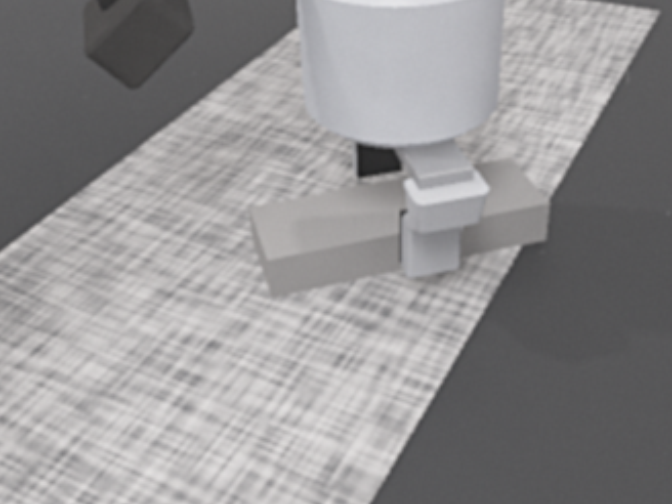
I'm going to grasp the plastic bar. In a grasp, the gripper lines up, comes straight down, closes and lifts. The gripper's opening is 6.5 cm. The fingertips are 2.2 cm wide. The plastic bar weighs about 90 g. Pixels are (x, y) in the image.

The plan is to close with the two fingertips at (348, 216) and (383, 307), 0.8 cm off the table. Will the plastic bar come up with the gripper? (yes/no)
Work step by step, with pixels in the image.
Way in: a finger hits the plastic bar at (323, 196).
Answer: no
